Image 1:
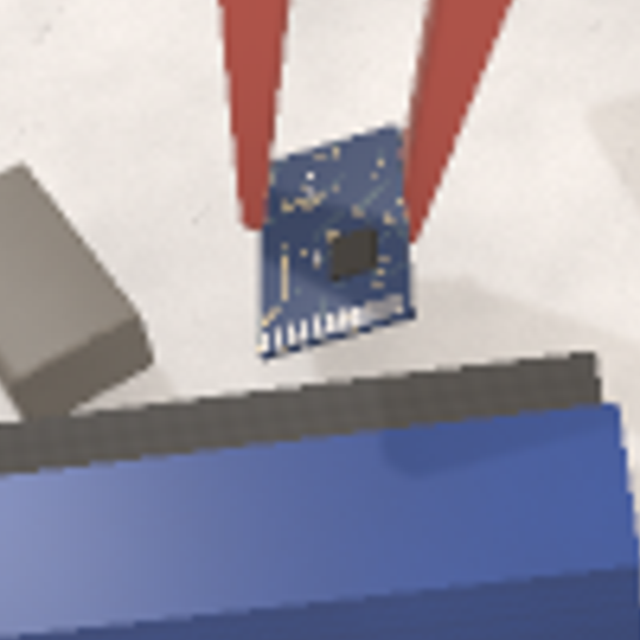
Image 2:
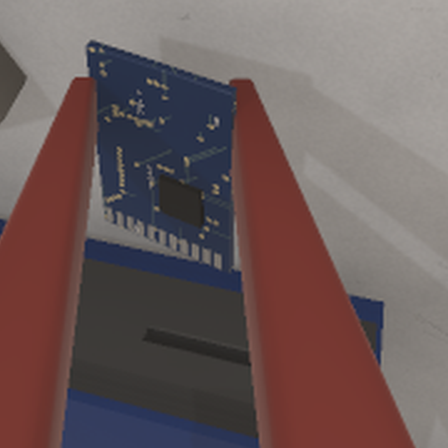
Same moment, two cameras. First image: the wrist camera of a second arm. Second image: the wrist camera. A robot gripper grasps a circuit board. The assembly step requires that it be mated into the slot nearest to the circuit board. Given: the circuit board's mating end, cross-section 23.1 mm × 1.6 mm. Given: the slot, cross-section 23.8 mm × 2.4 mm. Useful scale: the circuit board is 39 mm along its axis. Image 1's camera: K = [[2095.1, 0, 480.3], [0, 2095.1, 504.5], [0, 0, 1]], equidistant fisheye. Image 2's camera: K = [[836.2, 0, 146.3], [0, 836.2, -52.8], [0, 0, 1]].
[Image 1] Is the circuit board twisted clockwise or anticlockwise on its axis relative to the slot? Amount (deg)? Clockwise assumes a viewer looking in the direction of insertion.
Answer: 13° clockwise

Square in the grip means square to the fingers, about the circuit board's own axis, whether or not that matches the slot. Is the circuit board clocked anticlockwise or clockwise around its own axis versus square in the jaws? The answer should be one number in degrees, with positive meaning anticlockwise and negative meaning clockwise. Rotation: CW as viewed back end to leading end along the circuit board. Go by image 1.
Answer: -27

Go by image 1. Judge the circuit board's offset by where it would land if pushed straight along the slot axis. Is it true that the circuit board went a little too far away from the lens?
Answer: Yes

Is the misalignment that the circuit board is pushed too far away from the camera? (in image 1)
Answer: Yes
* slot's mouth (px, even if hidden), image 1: (400, 410)
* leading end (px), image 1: (336, 337)
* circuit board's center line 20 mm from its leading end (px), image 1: (332, 236)
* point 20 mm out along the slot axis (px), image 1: (393, 299)
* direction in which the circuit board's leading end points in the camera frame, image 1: [0.07, 0.80, -0.60]
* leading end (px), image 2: (167, 243)
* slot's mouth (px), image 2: (213, 348)
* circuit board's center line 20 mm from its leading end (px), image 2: (163, 160)
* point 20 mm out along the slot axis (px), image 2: (212, 277)
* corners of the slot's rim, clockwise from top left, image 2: (147, 326), (284, 359), (281, 372), (144, 338)
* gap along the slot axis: 18.9 mm
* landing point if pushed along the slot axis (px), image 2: (170, 309)
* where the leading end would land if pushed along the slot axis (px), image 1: (340, 442)
